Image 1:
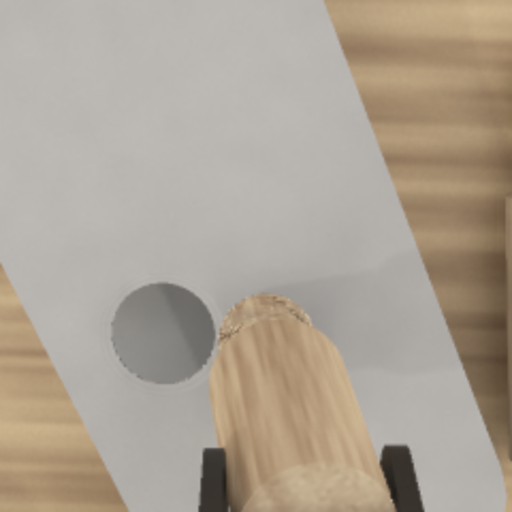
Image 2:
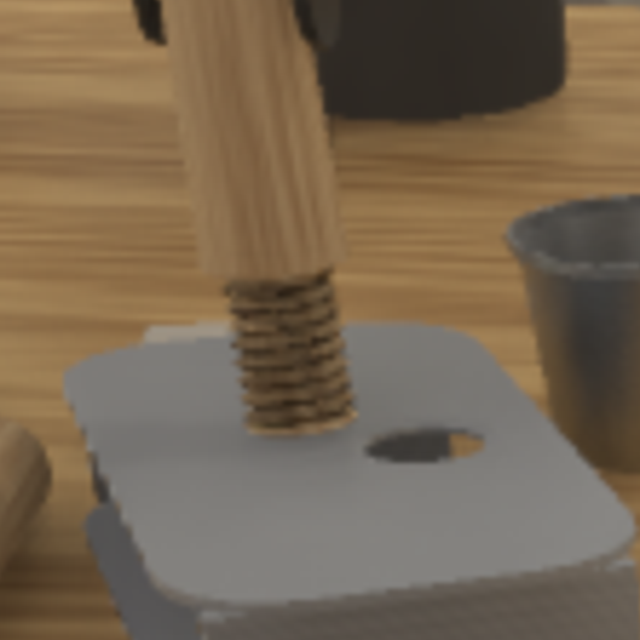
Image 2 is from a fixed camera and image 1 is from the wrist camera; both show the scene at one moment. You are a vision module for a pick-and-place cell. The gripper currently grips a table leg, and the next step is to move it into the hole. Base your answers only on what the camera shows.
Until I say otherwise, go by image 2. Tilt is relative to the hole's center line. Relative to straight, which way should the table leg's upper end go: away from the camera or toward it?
Its upper end should go toward the camera.
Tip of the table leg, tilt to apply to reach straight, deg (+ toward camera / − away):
-4°
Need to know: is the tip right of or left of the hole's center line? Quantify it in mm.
Left, 16.4 mm
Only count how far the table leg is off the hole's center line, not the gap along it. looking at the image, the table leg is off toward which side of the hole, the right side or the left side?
the left side
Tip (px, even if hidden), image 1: (265, 338)
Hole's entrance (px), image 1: (163, 335)
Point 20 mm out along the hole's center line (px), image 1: (153, 367)
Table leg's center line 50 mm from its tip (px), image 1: (297, 460)
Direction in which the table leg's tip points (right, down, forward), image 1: [-0.09, -0.42, 0.90]
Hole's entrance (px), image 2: (423, 439)
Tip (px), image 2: (302, 423)
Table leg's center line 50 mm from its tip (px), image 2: (242, 63)
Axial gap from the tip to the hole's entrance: 2.0 mm
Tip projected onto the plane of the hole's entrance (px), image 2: (304, 437)
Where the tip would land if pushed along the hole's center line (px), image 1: (265, 335)
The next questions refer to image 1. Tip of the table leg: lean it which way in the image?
Right
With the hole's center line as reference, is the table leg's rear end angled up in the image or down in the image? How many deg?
Down, 4°
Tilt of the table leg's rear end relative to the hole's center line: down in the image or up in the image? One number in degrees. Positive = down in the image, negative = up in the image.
+4
